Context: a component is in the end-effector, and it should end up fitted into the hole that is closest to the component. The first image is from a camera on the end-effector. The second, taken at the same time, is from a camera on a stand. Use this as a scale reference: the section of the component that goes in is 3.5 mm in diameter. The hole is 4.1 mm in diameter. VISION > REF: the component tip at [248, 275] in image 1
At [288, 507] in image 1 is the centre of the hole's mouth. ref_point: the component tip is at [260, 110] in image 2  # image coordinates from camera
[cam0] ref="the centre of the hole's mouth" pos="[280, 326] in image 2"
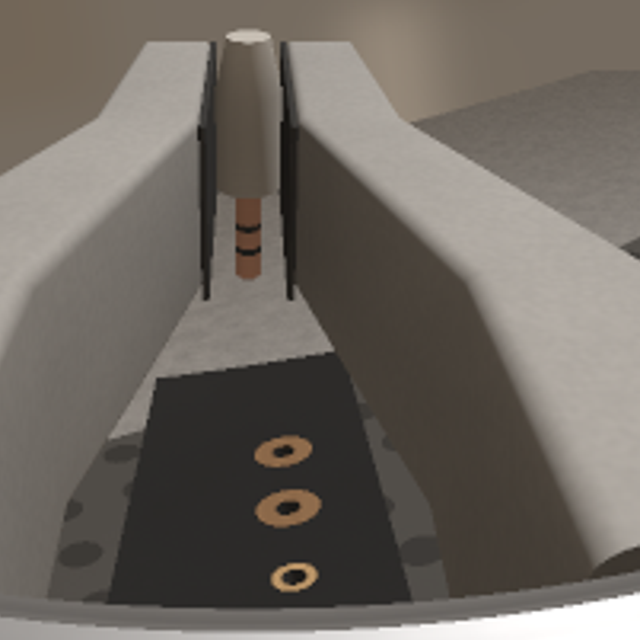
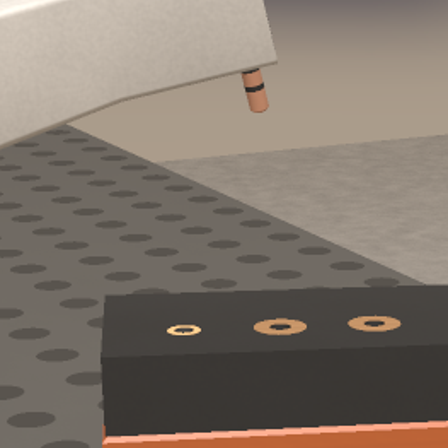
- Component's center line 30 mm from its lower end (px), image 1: [248, 68]
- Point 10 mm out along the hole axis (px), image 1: [278, 456]
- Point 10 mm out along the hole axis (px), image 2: [279, 275]
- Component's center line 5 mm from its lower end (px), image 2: [253, 84]
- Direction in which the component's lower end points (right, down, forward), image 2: [0.17, 0.85, 0.50]
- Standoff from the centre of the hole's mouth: 41.1 mm
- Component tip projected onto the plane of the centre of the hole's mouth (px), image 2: [265, 328]
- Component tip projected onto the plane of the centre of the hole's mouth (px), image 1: [293, 517]

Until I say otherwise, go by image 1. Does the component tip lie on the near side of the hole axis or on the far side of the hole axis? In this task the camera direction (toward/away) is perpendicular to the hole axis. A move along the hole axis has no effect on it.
Near side

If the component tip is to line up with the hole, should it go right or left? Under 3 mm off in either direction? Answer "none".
none

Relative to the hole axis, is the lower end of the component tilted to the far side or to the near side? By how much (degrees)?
Far side, 13 deg

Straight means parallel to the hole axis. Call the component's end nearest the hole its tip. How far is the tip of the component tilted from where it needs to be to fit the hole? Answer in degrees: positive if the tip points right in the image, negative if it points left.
-9°

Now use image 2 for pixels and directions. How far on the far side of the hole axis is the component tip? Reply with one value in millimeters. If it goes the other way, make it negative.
-0.9
